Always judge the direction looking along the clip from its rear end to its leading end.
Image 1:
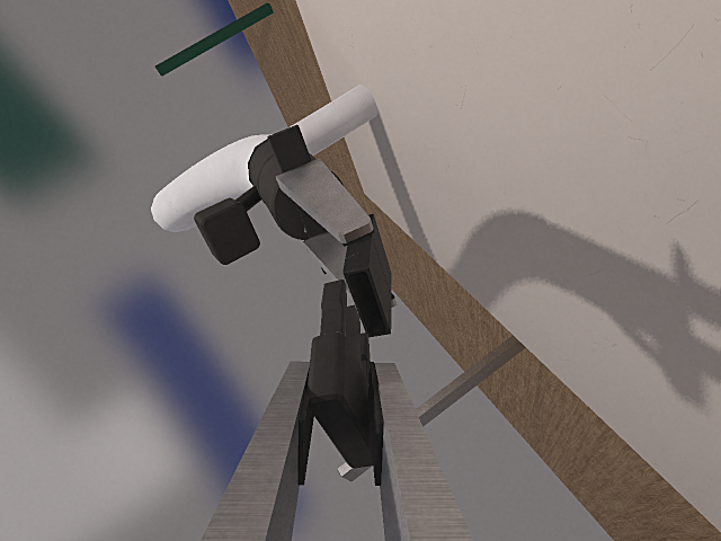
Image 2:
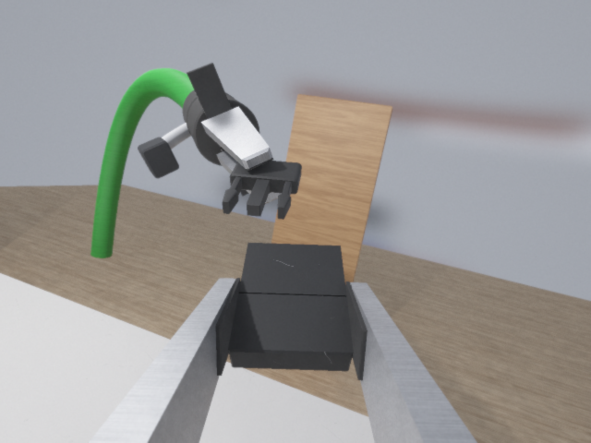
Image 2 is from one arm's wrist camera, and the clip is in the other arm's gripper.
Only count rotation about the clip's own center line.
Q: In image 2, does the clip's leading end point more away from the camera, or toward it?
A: Toward

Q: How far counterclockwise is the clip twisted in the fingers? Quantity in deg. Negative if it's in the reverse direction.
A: 19

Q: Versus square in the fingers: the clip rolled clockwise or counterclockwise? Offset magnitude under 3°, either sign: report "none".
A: Counterclockwise
